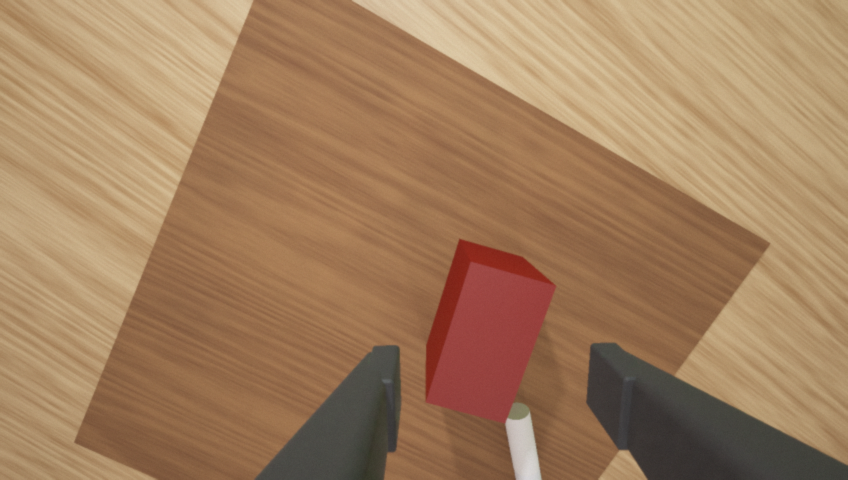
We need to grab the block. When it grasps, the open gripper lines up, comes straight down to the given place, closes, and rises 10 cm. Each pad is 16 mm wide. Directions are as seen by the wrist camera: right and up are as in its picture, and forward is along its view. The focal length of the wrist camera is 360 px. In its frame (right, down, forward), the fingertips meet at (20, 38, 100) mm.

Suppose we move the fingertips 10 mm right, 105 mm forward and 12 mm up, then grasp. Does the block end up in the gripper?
No

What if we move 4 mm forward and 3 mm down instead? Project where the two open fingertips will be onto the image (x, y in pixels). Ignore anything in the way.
(401, 382) and (581, 380)

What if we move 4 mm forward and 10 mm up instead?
(401, 336) and (581, 334)
